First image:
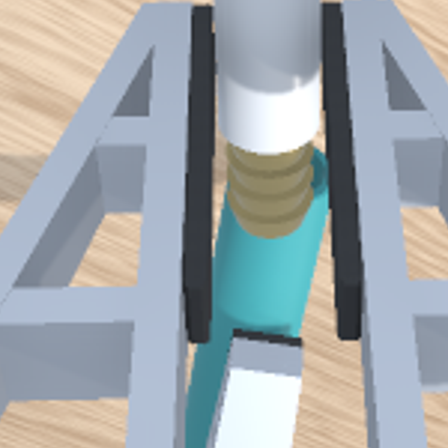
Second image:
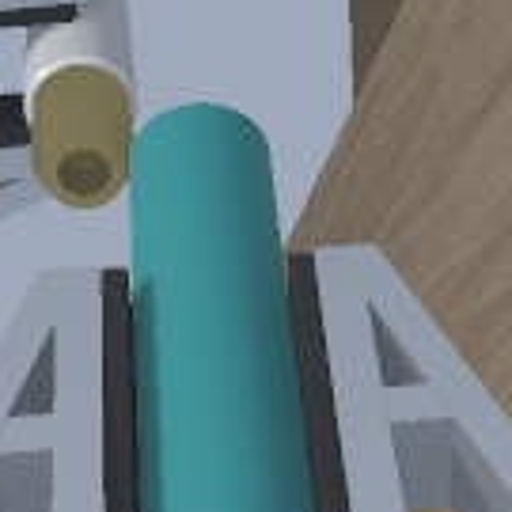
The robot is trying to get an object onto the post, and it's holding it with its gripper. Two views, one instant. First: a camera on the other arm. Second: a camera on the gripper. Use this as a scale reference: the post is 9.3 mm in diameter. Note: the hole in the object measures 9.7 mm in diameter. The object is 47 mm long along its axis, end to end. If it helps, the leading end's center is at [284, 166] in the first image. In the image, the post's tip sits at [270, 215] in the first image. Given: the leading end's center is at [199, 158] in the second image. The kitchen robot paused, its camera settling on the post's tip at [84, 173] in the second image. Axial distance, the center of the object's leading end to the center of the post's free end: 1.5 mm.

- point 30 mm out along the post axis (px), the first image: [273, 404]
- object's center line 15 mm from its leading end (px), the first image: [263, 264]
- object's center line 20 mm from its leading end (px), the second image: [211, 315]
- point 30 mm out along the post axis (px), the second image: [92, 365]
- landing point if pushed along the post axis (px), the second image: [198, 150]
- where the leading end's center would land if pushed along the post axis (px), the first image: [283, 156]
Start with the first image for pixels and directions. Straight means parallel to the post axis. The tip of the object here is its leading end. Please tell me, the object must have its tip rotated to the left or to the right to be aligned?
To the left.
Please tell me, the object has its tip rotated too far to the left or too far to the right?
Too far to the right.
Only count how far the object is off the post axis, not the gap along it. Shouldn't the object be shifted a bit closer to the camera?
Yes
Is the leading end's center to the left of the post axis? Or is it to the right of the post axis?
right
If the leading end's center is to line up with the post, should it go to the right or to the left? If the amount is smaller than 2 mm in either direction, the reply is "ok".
ok
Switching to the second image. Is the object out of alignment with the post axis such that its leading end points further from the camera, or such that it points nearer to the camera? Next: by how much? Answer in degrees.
9.8° nearer
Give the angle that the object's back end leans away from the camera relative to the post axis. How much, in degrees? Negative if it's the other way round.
9.8
